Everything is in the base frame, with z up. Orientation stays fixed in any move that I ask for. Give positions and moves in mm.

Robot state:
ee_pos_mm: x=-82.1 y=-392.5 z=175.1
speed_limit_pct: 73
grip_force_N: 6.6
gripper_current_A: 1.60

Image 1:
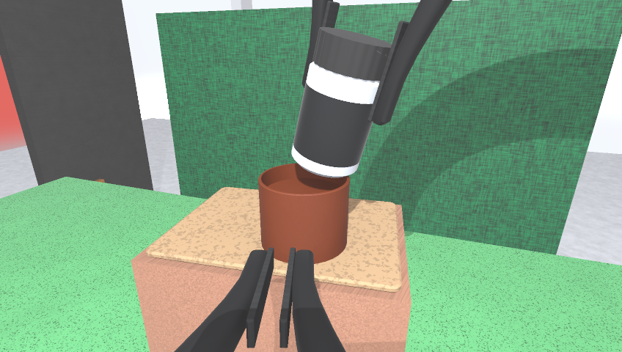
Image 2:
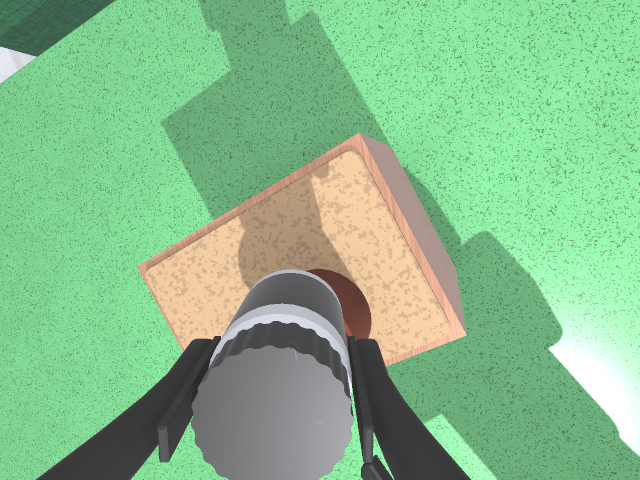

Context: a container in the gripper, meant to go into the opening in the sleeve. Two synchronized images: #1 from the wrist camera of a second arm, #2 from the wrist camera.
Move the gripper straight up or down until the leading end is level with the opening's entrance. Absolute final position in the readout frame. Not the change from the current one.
x=-82.1 y=-392.5 z=171.2
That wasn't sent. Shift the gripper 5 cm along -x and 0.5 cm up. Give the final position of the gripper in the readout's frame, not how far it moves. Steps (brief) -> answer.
Now at x=-82.1 y=-392.5 z=175.1
Move by x=-50.0 y=0.0 z=5.0
x: -82.1 - 50.0 = -132.1
y: -392.5 + 0.0 = -392.5
z: 175.1 + 5.0 = 180.1
Answer: x=-132.1 y=-392.5 z=180.1
